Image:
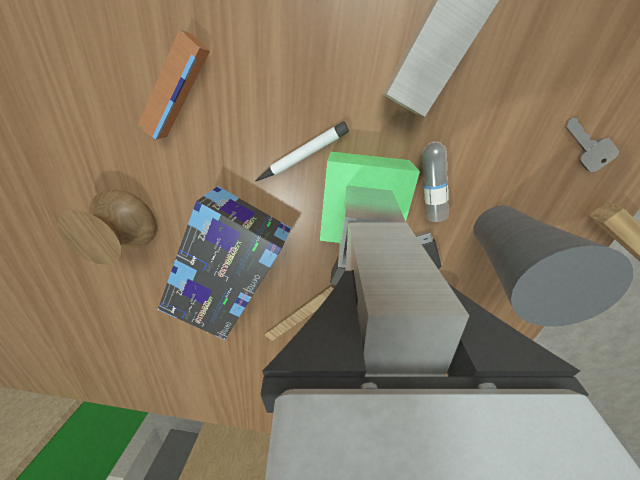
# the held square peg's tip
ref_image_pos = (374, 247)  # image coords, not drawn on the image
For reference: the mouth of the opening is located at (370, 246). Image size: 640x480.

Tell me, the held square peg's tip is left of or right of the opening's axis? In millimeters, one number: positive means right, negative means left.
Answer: 2.4
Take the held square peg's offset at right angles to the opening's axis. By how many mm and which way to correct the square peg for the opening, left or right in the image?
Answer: 2.4 mm left
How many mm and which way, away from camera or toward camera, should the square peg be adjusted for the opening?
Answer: 6.5 mm away from the camera.
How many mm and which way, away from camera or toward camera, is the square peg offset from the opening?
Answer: 6.5 mm toward the camera.
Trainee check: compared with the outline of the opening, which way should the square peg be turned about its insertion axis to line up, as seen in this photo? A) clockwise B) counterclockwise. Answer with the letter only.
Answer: A
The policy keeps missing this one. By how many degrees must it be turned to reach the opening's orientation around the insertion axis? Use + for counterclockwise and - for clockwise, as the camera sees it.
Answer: -4.9°
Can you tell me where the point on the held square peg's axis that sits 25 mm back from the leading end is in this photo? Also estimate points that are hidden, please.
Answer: (383, 273)
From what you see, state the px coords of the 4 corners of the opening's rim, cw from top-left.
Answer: (348, 220), (402, 227), (390, 270), (341, 264)
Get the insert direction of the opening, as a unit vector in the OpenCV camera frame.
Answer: [0.10, -0.50, 0.86]
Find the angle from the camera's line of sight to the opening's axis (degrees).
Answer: 30.9
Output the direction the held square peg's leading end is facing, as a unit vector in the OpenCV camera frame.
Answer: [0.00, -0.50, 0.87]
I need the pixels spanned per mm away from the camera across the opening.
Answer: 1.4
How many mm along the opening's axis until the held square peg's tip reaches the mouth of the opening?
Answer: 12.3 mm
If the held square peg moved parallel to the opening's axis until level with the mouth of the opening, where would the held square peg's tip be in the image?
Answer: (372, 237)
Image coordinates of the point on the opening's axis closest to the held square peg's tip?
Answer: (371, 257)
